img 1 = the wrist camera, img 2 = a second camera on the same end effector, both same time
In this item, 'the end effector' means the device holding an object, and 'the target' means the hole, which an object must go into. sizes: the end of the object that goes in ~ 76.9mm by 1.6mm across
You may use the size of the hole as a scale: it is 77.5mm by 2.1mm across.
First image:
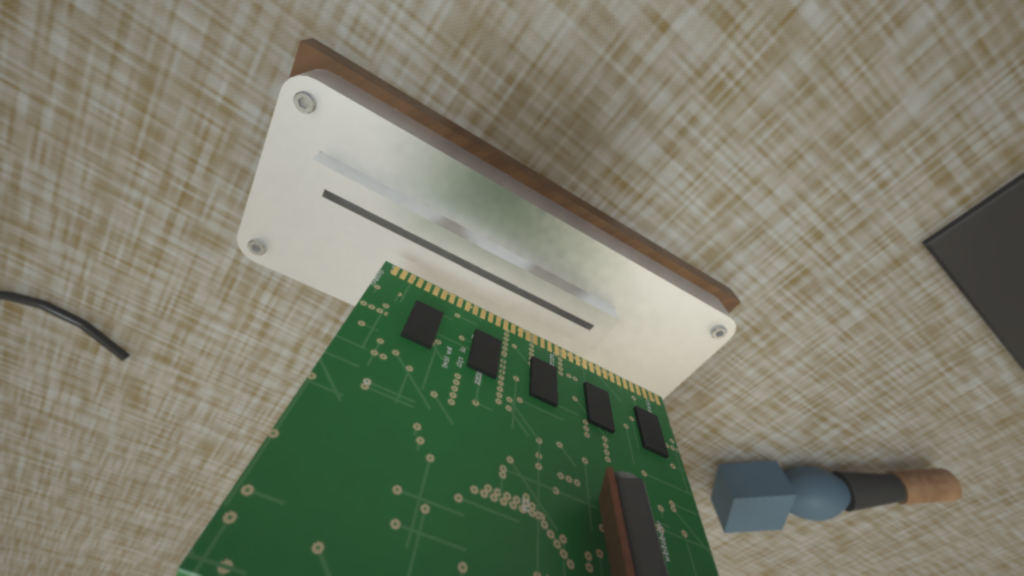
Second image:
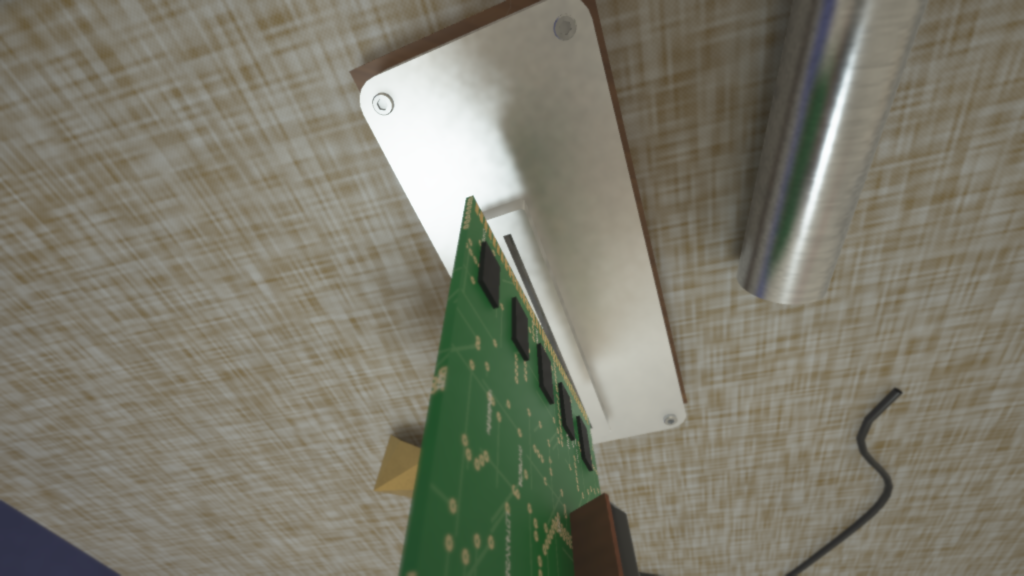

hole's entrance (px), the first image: (470, 266)
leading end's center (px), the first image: (531, 335)
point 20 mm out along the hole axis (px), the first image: (463, 312)
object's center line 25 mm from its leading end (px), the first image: (529, 412)
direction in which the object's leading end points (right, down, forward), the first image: [0.06, -0.50, 0.86]
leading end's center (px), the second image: (539, 330)
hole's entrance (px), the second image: (554, 346)
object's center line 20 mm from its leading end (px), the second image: (544, 397)
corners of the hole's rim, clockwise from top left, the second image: (504, 240), (512, 237), (591, 426), (585, 427)
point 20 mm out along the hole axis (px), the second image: (558, 400)
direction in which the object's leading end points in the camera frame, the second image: [0.00, -0.62, 0.78]
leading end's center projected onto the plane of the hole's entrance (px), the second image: (538, 295)
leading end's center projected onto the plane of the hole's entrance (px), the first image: (529, 301)

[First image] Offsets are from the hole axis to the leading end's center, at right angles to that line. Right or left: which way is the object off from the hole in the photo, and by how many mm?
Right, 15.8 mm

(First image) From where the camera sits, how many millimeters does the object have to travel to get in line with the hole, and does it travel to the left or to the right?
15.8 mm, to the left

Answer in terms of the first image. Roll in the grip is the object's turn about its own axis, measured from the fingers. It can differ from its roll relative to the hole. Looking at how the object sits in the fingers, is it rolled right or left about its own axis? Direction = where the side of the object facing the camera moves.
right

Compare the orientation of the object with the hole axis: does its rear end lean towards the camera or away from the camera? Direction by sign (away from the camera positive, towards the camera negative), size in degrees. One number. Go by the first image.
-2

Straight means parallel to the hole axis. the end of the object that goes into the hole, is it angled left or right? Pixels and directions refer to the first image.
right

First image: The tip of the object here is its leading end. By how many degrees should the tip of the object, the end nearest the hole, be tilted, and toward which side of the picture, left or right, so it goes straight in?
4° to the left

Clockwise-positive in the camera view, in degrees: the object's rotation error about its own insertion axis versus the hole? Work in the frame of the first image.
-2°

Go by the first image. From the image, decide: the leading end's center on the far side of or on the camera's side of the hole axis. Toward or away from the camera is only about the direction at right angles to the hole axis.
far side

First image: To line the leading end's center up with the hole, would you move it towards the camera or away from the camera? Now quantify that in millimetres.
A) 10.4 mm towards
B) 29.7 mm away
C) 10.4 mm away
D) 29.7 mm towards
A
